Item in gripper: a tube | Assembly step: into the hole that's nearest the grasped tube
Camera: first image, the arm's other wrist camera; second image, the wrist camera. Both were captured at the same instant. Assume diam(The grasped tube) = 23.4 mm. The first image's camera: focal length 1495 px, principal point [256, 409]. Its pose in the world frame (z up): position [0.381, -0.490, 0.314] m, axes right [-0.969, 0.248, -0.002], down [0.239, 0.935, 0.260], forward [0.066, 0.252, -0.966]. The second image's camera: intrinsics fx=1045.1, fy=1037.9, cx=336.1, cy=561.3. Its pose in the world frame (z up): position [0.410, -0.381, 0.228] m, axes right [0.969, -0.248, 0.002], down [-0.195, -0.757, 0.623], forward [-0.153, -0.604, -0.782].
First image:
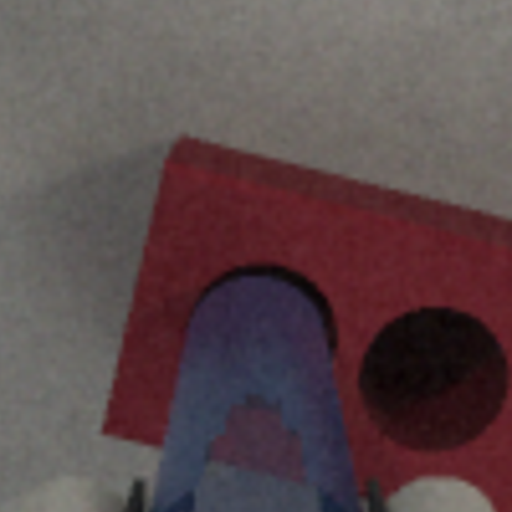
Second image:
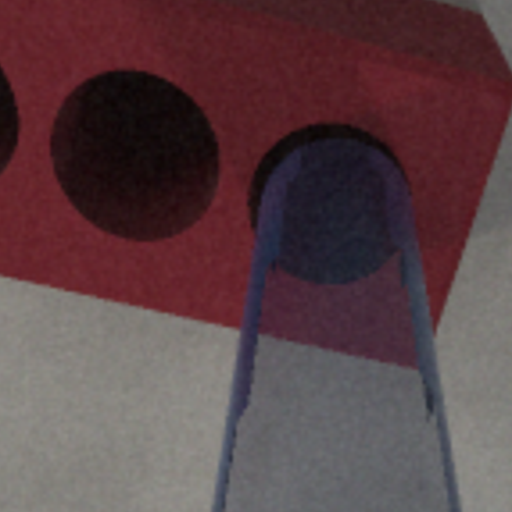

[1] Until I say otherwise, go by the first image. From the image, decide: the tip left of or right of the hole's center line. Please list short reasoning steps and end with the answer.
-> Tip at [255, 343], hole at [262, 337]
Gap along the axis ≈ 3.6 mm
Pushed straight in, it lands at [256, 339]
Its miss has a component of 6.0 px left
Scale that way ≈ 5.89 px/mm
Offset = 6.0 / 5.89 = 1.0 mm
So: Left

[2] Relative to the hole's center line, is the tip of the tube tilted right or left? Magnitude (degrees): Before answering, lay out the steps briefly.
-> Tip at [255, 343]
50 mm back along its center line: [255, 424]
If it were straight, that would be at [255, 424]
The difference has a component of 0.7 px right
At about 7.39 px/mm, that's 0.7 / 7.39 = 0.1 mm
Its back end leans asin(0.1 / 50) = 0° that way
So: 0°

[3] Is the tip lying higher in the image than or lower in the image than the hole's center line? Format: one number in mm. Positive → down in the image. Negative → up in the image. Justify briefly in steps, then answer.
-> Tip at [255, 343], hole at [262, 337]
Gap along the axis ≈ 3.6 mm
Pushed straight in, it lands at [256, 339]
Its miss has a component of 1.4 px down in the image
Scale that way ≈ 5.76 px/mm
Offset = 1.4 / 5.76 = 0.2 mm
So: 0.2
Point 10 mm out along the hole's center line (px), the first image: [262, 350]
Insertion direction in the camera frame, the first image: [0.00, -0.26, 0.97]
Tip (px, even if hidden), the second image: [336, 214]
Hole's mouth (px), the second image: [329, 207]
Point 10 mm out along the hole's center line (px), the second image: [329, 231]
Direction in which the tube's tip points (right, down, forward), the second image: [0.00, -0.62, 0.78]
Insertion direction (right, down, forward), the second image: [0.00, -0.62, 0.78]
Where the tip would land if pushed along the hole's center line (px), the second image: [336, 206]
